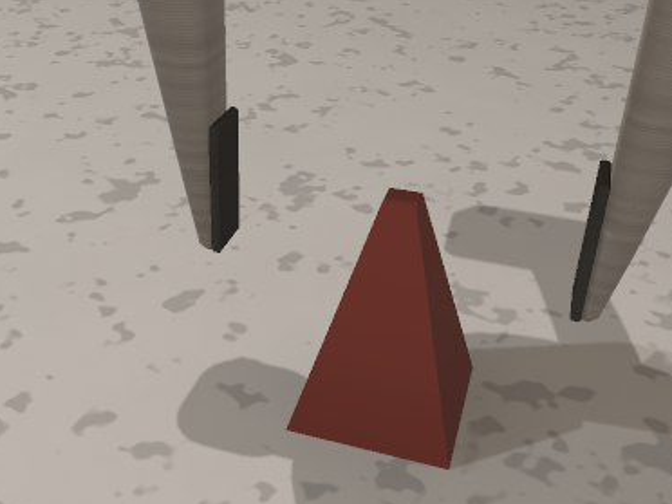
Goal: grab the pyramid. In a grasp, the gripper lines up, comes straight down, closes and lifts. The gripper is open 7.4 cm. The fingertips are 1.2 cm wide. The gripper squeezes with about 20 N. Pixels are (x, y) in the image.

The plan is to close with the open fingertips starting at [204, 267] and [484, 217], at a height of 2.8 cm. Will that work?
No.
